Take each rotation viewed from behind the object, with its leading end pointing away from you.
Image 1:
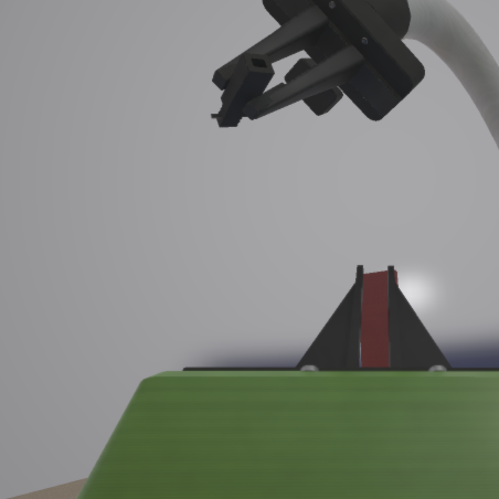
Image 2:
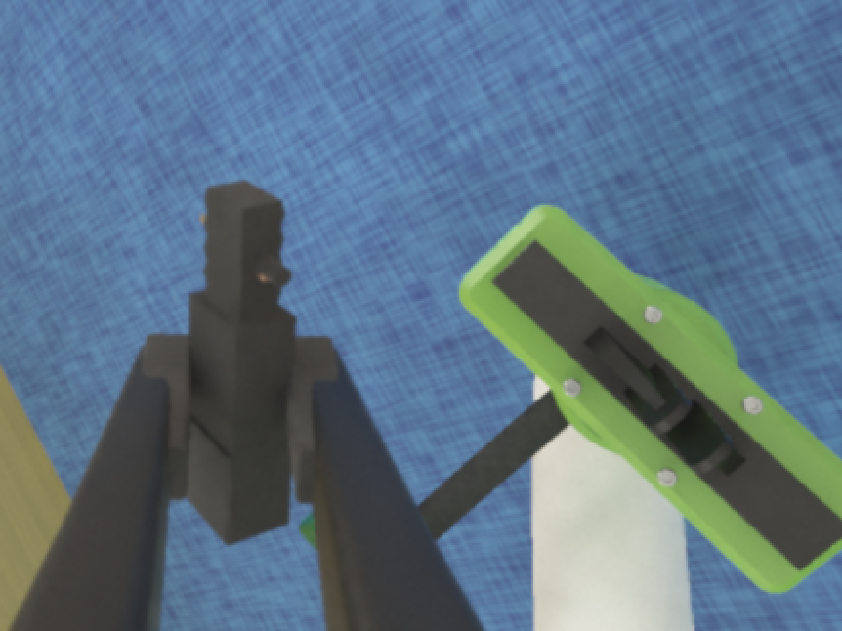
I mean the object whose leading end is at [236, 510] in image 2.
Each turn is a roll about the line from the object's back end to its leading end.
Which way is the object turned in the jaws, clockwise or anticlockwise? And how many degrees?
30.1° anticlockwise
